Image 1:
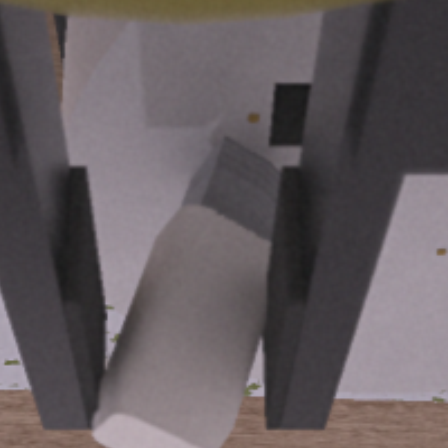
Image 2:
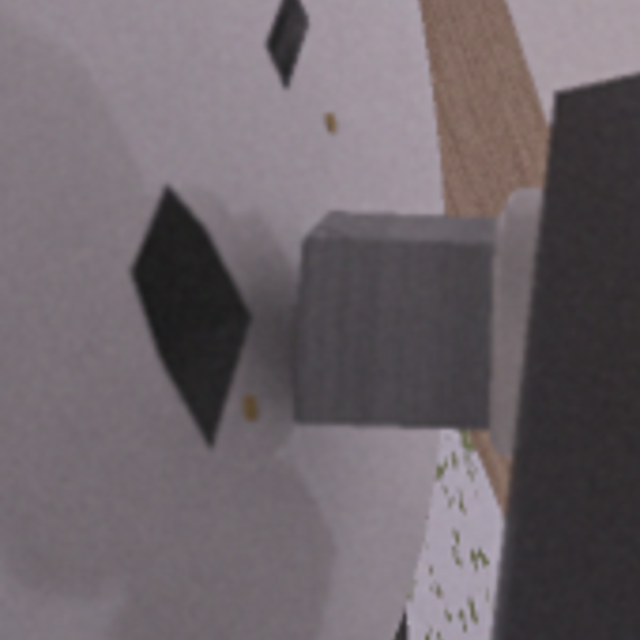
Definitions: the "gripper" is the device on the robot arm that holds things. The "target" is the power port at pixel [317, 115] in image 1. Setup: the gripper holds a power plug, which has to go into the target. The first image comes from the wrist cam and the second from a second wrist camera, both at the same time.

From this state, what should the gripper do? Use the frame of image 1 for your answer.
Swing the power plug's back end 17° to the right and 4° away from the viewer, pivoting on its tip. Roll it 25° anticlockwise, as seen from its back end. Move the power plug 13 mm to the right and 10 mm toward the viewer. Then guide it straight in.
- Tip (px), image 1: [244, 177]
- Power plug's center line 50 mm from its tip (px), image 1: [156, 432]
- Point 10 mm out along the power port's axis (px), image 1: [321, 167]
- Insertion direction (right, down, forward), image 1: [-0.01, -0.93, 0.37]
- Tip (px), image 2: [314, 310]
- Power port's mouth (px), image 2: [192, 305]
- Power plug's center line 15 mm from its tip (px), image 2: [500, 317]
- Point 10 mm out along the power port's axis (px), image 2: [324, 275]
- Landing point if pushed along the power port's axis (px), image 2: [282, 317]
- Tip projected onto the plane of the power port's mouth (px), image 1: [243, 164]
